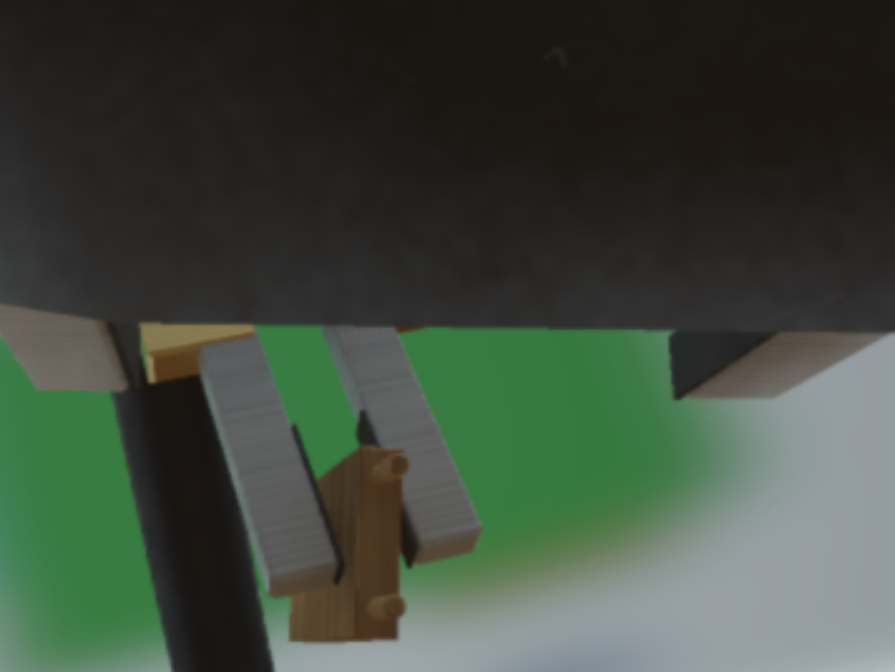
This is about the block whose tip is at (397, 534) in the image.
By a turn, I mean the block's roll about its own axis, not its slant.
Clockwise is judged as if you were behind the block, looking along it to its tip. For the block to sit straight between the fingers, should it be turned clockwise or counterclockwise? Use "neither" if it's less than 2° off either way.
Clockwise

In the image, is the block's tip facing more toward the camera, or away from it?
Toward
